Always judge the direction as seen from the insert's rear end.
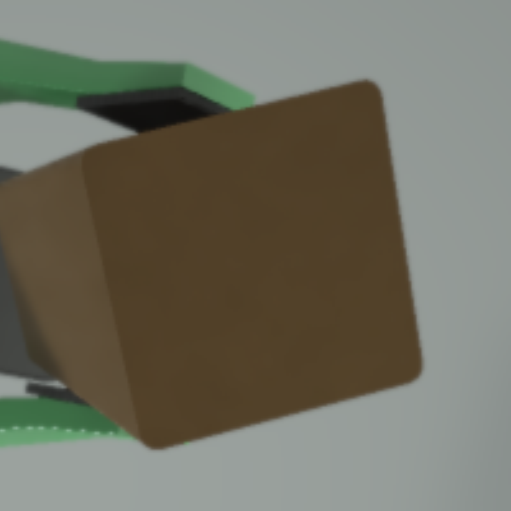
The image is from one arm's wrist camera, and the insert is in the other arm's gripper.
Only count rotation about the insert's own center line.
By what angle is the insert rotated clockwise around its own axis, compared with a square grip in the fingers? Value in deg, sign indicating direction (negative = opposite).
24
